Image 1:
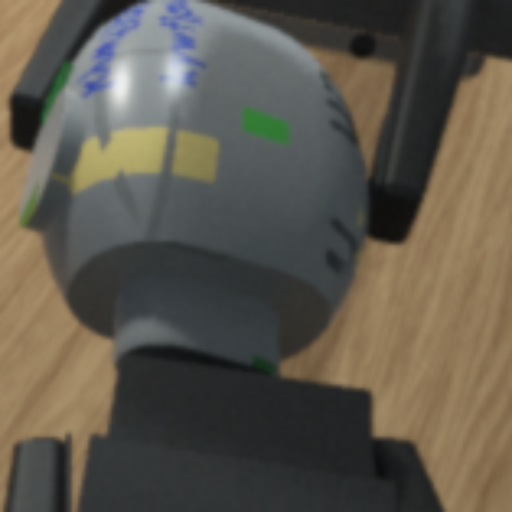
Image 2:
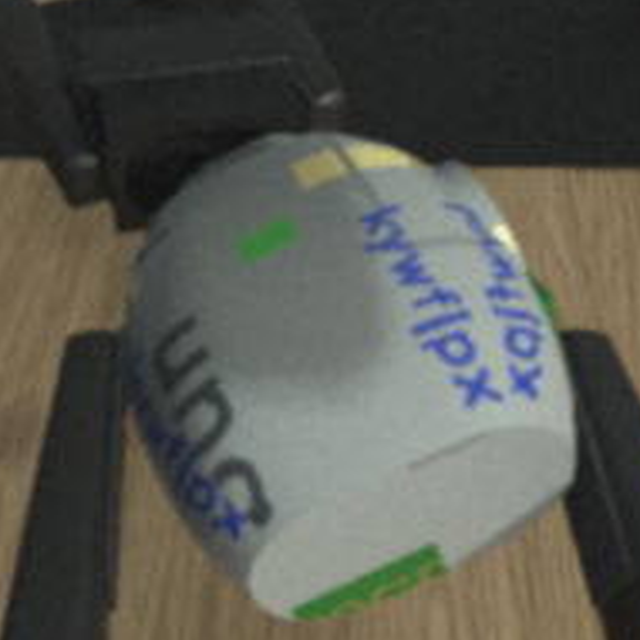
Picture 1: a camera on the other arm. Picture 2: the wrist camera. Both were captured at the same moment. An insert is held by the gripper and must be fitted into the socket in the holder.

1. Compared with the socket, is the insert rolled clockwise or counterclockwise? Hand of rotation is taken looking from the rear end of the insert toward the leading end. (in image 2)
Counterclockwise

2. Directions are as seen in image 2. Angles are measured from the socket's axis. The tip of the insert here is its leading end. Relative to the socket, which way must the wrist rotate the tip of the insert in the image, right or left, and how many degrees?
Right, 4.1 degrees

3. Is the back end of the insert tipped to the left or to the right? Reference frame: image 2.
right

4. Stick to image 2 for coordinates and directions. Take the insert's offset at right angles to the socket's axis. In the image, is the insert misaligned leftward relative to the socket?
No

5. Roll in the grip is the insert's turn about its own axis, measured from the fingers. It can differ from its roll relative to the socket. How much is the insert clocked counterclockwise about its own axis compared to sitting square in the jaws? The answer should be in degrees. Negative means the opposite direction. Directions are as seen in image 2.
+21.8

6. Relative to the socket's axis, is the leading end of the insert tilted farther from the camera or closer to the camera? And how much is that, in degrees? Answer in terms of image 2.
Closer, 1.4°
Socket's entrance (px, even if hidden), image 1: (232, 409)
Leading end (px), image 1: (195, 377)
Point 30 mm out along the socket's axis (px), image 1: (248, 208)
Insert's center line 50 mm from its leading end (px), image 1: (202, 83)
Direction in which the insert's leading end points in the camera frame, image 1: [-0.10, 0.81, -0.57]
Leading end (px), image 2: (244, 181)
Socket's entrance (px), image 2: (206, 173)
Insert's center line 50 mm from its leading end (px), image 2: (405, 511)
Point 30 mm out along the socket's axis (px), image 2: (259, 338)
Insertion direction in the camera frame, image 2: [-0.19, -0.61, 0.77]
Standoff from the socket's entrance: 3 mm
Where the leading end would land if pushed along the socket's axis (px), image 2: (238, 167)
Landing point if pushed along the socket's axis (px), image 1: (193, 401)
